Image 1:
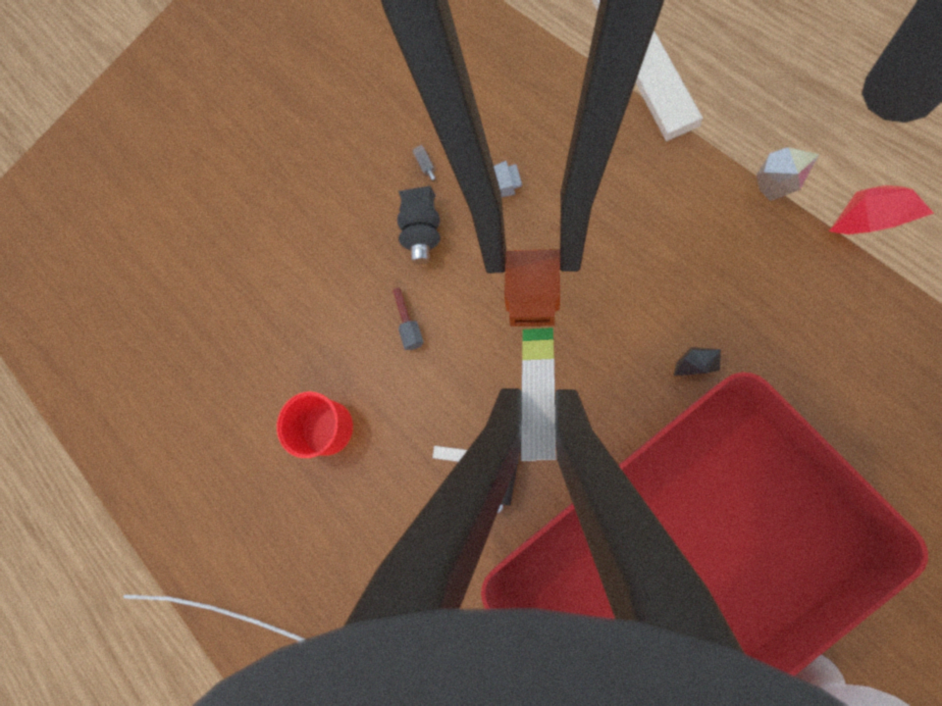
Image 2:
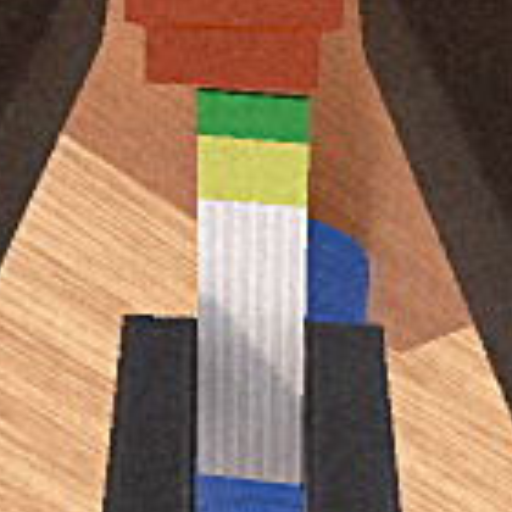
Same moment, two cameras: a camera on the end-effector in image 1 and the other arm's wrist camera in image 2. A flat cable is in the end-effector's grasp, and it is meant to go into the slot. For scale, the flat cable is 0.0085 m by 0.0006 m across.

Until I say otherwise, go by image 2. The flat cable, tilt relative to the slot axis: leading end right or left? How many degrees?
left, 0.6 degrees
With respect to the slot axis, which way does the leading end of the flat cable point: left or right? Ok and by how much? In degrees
left, 0.6 degrees
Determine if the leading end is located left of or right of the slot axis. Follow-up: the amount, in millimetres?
right, 2 mm
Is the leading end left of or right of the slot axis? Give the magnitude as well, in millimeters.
right, 2 mm
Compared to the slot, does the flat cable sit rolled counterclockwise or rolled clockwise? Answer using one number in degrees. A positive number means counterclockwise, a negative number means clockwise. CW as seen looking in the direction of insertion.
4.5
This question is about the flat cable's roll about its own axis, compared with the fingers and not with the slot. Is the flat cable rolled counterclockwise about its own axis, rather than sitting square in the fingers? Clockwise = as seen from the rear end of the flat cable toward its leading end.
yes
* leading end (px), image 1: [537, 328]
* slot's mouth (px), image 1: [532, 321]
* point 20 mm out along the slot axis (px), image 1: [531, 384]
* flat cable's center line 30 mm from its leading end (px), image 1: [538, 428]
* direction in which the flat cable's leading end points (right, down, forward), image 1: [0.05, -0.87, 0.49]
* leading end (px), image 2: [252, 93]
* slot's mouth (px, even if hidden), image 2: [231, 67]
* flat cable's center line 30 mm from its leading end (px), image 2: [249, 399]
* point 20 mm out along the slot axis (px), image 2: [227, 278]
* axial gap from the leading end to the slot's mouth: 2 mm
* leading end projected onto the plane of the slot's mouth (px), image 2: [253, 67]
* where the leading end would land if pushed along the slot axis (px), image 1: [538, 321]
